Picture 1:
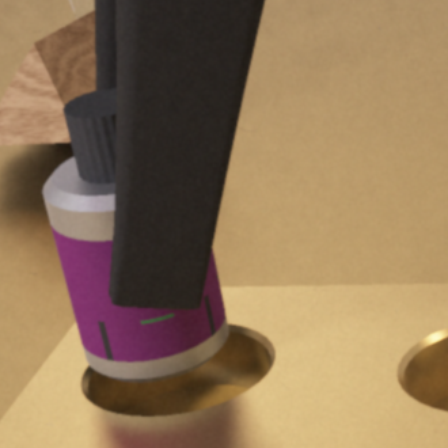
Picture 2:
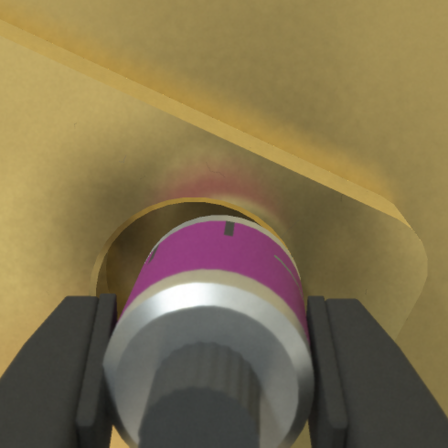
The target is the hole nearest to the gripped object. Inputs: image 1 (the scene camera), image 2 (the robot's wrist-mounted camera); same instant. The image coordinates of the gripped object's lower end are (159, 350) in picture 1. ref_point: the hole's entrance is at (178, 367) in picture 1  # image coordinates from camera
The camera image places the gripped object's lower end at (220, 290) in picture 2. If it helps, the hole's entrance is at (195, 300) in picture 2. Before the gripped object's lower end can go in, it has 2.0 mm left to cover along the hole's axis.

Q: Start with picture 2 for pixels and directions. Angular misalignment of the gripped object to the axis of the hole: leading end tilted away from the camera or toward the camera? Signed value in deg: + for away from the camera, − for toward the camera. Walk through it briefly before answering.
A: Leading end at (220, 290)
30 mm back along its center line: (209, 367)
If it were straight, that would be at (218, 372)
The difference has a component of 4.0 px toward the camera
At about 7.16 px/mm, that's 4.0 / 7.16 = 0.6 mm
Its tail end leans asin(0.6 / 30) = 1° that way, so its leading end points away from the camera
So: +1
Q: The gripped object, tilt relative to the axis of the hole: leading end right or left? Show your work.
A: Leading end at (220, 290)
30 mm back along its center line: (209, 367)
If it were straight, that would be at (218, 372)
The difference has a component of 9.8 px left
At about 7.75 px/mm, that's 9.8 / 7.75 = 1.3 mm
Its tail end leans asin(1.3 / 30) = 2° that way, so its leading end points right
So: Right
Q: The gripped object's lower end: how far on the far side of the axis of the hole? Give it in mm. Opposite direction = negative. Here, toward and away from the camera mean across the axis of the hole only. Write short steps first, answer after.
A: Picture 2: leading end at (220, 290), hole at (195, 300)
Picture 1: leading end at (159, 350), hole at (178, 367)
Let g be the gap along the axis, d the offset away from picture 2's camera, and s the offset to the right in picture 2
s ≈ 4.1 mm
In picture 2 it looks -2.1 mm out along the axis: 0.37 g + 0.93 d - 0.04 s = -2.1
In picture 1 it looks 3.7 mm out along the axis: 0.89 g - 0.01 d + 0.46 s = 3.7
Solving: g = 2.0 mm, d = -2.9 mm
So: -2.9
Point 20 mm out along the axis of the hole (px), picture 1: (159, 268)
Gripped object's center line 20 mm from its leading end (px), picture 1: (137, 254)
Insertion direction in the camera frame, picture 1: [0.07, 0.87, 0.48]
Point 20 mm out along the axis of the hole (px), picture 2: (189, 351)
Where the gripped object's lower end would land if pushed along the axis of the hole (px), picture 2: (220, 285)
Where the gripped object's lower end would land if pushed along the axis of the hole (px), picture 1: (161, 359)
